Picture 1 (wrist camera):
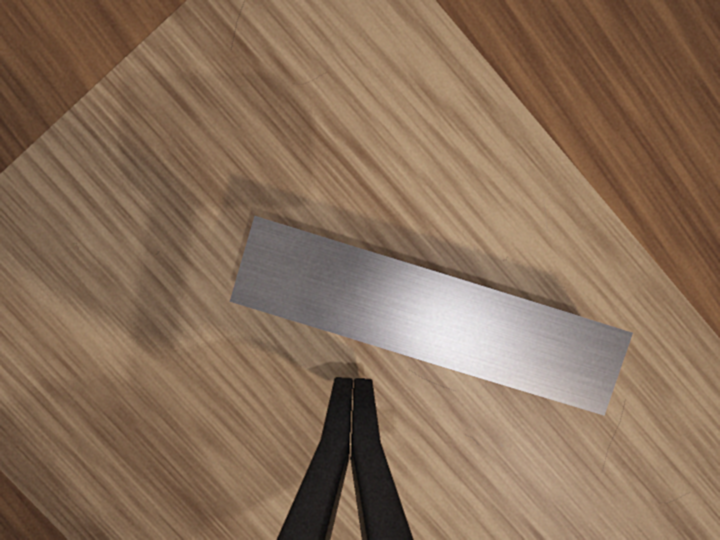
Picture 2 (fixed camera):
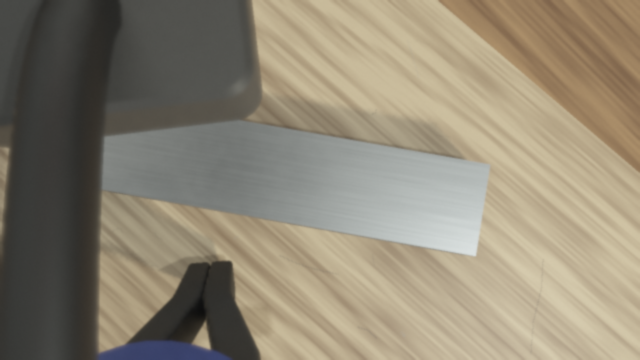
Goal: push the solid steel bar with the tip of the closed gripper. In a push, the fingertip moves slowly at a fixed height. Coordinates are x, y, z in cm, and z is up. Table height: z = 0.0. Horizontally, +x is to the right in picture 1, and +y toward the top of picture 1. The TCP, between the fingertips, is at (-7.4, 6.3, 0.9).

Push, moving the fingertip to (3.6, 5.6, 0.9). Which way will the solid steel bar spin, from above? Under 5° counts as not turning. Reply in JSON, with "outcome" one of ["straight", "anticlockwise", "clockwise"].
{"outcome": "straight"}
